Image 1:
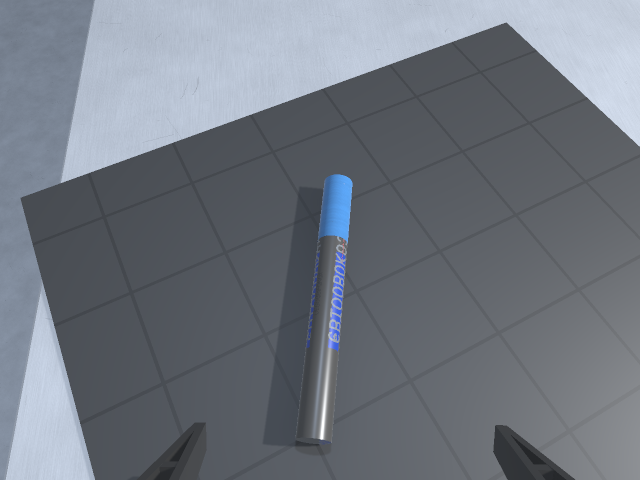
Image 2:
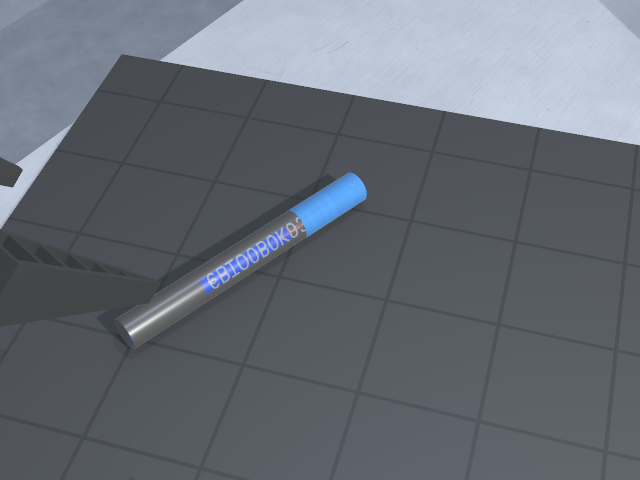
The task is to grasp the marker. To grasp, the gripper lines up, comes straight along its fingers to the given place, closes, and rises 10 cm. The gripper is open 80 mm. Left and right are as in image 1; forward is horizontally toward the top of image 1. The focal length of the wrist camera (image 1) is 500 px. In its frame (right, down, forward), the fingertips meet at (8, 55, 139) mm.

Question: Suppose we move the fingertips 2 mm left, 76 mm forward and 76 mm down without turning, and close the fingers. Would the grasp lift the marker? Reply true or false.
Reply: false
